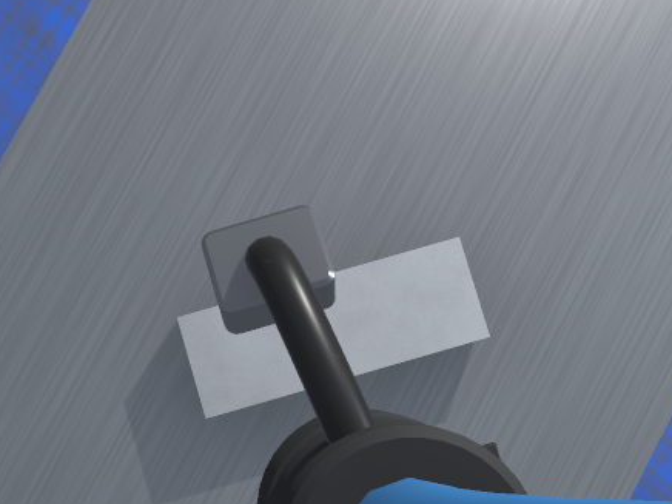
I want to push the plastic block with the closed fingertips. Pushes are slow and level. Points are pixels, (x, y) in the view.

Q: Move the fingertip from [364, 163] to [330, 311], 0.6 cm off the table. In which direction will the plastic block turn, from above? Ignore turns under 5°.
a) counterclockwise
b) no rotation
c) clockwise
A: b

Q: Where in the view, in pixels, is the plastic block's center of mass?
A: [329, 328]
